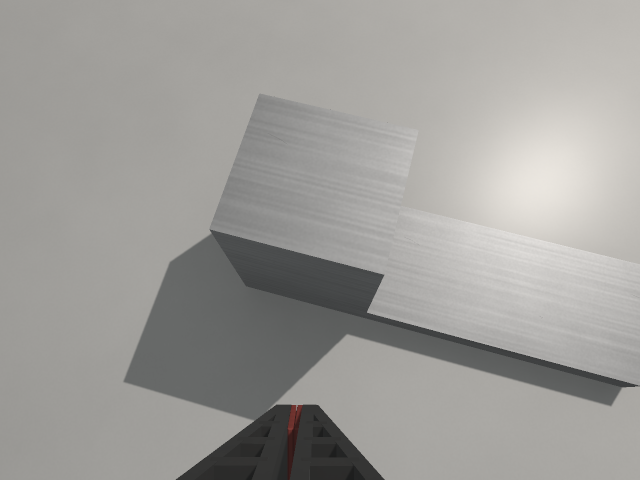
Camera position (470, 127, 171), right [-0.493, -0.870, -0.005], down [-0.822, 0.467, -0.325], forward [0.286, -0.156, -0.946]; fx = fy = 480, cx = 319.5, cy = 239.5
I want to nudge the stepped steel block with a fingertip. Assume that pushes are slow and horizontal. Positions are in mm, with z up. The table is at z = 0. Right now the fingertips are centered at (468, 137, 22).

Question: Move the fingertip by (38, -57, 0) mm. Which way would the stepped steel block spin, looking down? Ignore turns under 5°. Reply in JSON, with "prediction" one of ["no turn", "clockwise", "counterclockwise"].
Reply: {"prediction": "counterclockwise"}

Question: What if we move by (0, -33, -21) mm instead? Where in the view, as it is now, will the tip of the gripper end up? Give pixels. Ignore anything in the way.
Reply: (385, 375)
